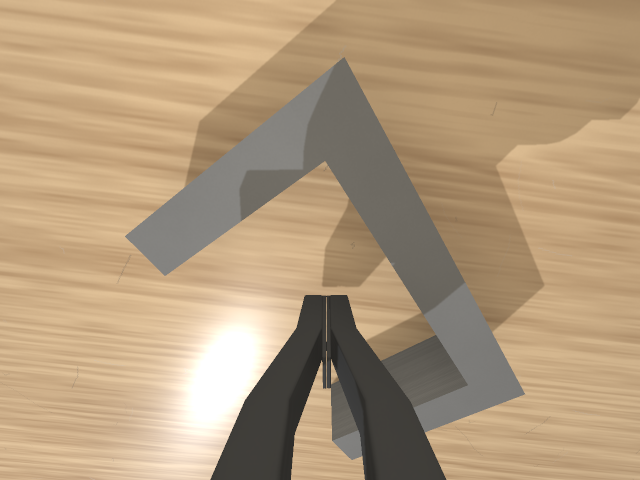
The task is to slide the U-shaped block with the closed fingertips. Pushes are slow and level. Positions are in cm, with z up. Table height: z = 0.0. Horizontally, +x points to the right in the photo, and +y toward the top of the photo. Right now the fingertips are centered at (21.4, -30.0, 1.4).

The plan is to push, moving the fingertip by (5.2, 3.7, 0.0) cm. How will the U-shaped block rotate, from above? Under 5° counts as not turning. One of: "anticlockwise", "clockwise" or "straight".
straight
